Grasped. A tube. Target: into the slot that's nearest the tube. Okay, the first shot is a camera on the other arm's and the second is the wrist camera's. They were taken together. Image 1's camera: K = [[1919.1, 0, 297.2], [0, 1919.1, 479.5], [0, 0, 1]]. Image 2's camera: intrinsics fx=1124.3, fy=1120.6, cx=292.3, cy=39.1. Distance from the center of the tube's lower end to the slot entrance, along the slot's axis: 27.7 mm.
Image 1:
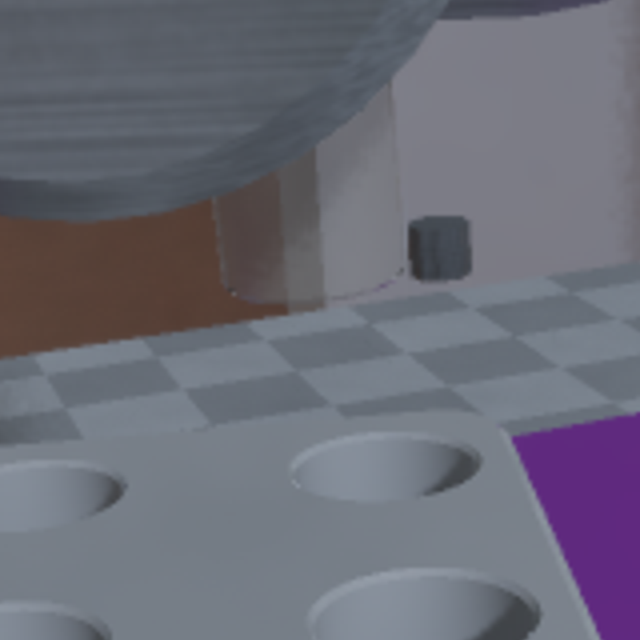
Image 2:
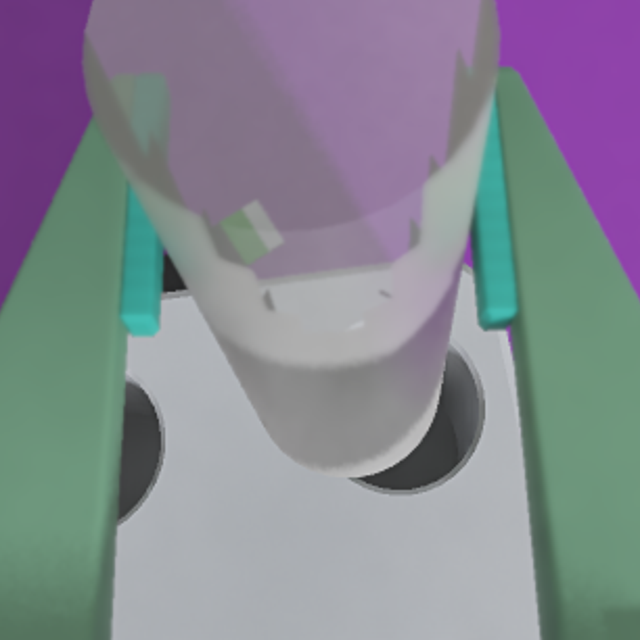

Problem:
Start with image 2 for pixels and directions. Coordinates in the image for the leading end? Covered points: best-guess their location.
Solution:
(346, 380)
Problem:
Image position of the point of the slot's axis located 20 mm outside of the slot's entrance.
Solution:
(401, 372)
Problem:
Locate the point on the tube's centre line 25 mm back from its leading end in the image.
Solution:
(338, 332)
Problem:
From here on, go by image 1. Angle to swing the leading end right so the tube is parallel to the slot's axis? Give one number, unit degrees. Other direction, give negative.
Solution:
-2
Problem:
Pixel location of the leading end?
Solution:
(315, 280)
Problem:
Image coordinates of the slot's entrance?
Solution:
(384, 464)
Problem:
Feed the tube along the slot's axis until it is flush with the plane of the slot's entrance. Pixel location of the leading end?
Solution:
(328, 473)
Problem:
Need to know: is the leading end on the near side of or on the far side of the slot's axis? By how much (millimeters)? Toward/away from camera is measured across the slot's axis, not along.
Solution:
2 mm to the near side
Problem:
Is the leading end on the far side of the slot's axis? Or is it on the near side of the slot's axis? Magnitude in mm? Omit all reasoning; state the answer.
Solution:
2 mm to the near side
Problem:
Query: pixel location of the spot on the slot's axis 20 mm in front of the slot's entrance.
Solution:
(376, 327)
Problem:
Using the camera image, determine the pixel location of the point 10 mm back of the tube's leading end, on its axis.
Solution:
(307, 207)
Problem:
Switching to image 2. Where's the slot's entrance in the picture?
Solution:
(396, 401)
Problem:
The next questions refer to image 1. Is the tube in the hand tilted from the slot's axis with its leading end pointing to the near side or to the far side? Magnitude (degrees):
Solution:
0°
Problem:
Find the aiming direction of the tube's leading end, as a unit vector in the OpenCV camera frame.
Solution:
[0.10, 0.93, 0.36]
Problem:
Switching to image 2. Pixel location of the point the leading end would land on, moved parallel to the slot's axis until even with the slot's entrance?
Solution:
(347, 419)
